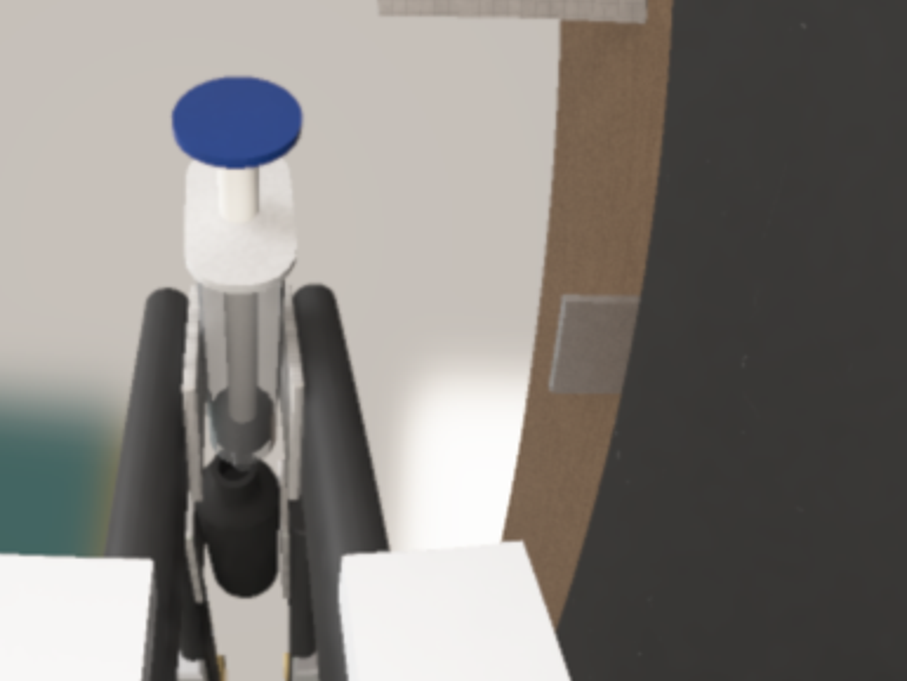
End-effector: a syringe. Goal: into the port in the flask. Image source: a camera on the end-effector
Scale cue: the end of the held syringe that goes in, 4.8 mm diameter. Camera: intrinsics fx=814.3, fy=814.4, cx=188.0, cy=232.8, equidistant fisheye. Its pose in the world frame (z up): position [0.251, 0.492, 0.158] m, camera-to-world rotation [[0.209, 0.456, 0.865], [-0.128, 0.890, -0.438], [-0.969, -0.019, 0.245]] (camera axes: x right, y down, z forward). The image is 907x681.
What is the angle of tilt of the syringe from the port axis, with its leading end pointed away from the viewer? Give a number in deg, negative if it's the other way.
-3
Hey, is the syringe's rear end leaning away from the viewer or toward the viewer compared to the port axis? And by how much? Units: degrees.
3° away
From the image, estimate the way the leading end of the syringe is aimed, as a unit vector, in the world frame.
[0.96, 0.27, 0.11]
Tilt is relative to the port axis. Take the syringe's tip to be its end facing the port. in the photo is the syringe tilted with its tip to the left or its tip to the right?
left
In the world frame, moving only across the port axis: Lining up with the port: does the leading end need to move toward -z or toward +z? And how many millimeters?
1.9 mm +z
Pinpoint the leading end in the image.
(243, 462)
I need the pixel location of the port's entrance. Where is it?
(233, 466)
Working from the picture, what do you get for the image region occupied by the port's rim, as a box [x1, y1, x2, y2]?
[218, 452, 249, 481]
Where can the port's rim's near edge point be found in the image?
(235, 481)
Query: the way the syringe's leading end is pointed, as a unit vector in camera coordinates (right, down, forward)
[0.06, 0.68, 0.74]
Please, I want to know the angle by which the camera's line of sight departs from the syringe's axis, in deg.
26
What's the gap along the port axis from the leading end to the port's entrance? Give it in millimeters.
1.9 mm
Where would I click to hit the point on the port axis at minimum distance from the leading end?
(233, 462)
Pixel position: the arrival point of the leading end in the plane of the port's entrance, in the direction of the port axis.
(243, 465)
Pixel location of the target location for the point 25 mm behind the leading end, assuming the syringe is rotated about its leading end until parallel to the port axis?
(237, 402)
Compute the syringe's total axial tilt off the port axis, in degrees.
4
